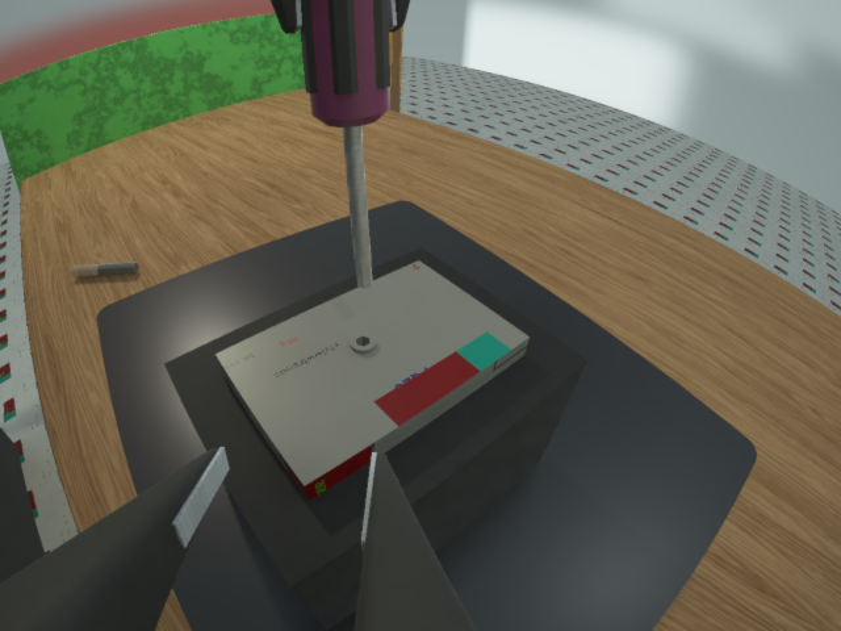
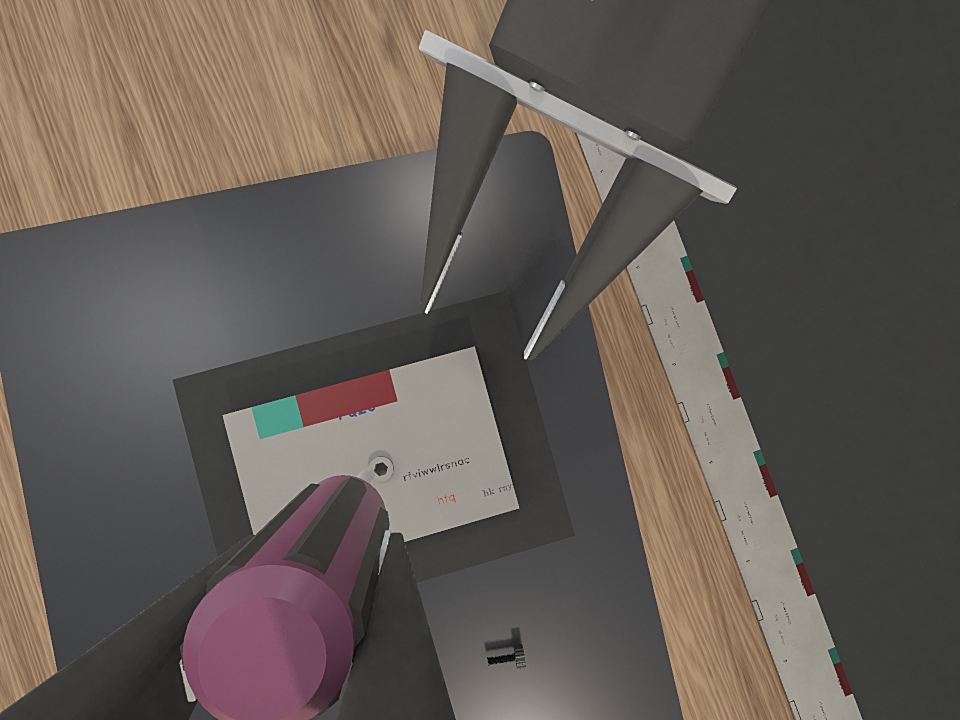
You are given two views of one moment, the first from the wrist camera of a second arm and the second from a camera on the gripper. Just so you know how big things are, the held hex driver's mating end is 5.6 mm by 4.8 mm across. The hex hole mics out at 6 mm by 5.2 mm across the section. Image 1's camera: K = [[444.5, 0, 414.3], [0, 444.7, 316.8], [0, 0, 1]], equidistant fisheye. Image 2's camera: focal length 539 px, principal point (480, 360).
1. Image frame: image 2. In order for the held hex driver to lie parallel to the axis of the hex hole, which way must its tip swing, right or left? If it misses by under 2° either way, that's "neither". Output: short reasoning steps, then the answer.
Tip at (368, 473)
50 mm back along its center line: (348, 508)
If it were straight, that would be at (338, 504)
The difference has a component of 10.0 px right
At about 3.78 px/mm, that's 10.0 / 3.78 = 2.6 mm
Its back end leans asin(2.6 / 50) = 3° that way, so its tip points left
So: right
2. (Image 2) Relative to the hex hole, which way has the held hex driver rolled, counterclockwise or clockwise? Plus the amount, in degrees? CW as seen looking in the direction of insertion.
clockwise, 15°
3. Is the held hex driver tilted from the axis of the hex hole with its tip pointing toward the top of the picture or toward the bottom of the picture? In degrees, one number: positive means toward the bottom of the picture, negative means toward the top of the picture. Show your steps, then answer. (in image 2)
Tip at (368, 473)
50 mm back along its center line: (348, 508)
If it were straight, that would be at (338, 504)
The difference has a component of 3.9 px toward the bottom of the picture
At about 3.78 px/mm, that's 3.9 / 3.78 = 1.0 mm
Its back end leans asin(1.0 / 50) = 1° that way, so its tip points toward the top of the picture
So: -1
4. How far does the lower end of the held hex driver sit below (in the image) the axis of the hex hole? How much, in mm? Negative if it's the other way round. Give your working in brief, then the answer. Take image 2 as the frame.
Tip at (368, 473), hex hole at (380, 469)
Gap along the axis ≈ 29.3 mm
Pushed straight in, it lands at (379, 462)
Its miss has a component of 7.2 px toward the top of the picture
Scale that way ≈ 2.43 px/mm
Offset = 7.2 / 2.43 = 3.0 mm
So: -3.0
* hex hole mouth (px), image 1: (362, 341)
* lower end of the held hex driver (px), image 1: (365, 285)
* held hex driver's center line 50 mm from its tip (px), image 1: (353, 145)
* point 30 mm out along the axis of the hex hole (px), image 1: (360, 279)
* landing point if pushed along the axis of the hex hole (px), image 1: (367, 345)
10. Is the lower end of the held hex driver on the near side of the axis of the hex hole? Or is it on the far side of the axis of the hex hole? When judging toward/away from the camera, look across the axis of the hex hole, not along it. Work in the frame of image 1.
near side
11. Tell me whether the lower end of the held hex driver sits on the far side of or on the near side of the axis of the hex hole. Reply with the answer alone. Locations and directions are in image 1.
near side
